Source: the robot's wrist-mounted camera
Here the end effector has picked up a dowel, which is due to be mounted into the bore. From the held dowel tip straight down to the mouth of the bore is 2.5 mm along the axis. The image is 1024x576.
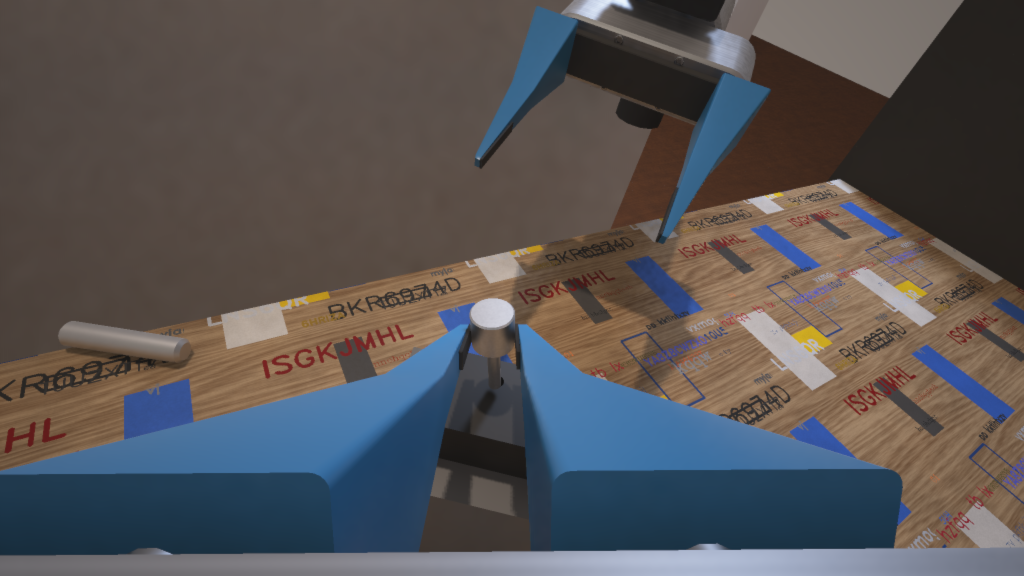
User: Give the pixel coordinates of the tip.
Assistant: (494, 384)

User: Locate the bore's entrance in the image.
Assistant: (497, 381)

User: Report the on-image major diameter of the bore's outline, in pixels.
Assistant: 13 px

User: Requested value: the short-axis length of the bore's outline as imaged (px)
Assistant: 11 px

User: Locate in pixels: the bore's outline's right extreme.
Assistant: (504, 382)

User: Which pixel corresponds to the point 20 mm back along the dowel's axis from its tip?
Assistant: (493, 345)

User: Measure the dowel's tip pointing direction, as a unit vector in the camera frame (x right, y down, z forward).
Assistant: [0.00, 0.75, 0.66]

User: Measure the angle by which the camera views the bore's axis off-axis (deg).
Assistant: 35 degrees

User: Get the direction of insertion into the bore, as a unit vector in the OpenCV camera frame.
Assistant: [-0.18, 0.70, 0.69]

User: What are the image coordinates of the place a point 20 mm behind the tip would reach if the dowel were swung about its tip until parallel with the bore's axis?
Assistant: (504, 349)

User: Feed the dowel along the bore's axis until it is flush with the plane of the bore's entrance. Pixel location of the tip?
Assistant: (493, 388)

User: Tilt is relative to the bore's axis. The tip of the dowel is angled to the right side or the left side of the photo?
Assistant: It is angled to the right side.

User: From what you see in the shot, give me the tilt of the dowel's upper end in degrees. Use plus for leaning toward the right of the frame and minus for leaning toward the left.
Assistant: -11°

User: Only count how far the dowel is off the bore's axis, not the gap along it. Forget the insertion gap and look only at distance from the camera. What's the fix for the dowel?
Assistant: Move it away from the camera.
